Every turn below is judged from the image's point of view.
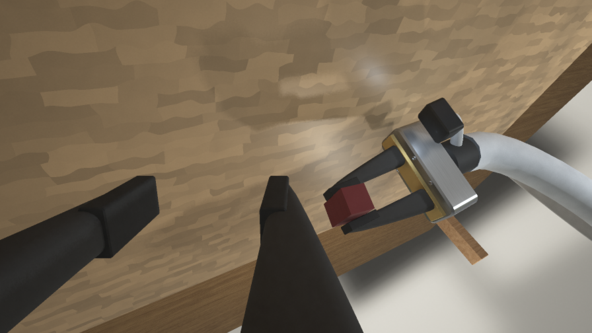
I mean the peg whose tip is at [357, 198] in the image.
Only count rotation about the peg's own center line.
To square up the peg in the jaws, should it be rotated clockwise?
no
